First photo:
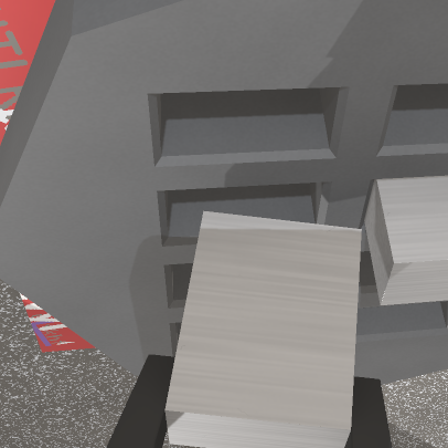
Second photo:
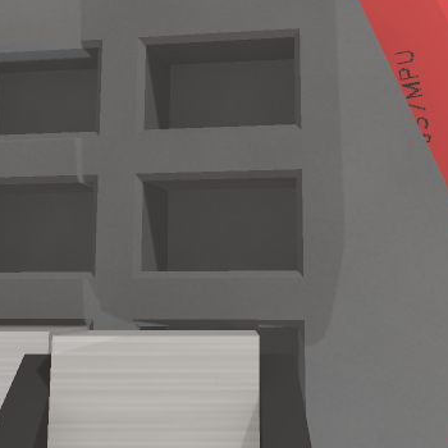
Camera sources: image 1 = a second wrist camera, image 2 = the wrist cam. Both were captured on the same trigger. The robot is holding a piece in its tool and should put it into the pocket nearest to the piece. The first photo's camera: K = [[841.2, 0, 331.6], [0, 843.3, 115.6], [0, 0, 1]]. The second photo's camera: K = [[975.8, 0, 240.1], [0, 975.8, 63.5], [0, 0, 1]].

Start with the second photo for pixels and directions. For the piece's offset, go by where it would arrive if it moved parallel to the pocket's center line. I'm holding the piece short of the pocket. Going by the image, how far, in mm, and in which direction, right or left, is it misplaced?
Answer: 7.1 mm, left
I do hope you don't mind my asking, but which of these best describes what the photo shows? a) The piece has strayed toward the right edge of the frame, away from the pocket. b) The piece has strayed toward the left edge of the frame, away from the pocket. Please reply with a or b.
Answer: b
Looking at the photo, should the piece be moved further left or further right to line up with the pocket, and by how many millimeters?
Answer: Further right, 7.1 mm
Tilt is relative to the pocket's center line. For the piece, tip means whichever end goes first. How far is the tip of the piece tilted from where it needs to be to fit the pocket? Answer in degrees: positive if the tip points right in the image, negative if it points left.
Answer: -11.7°
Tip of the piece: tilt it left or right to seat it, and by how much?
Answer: Right by 11.7°
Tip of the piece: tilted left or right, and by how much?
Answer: Left by 11.7°
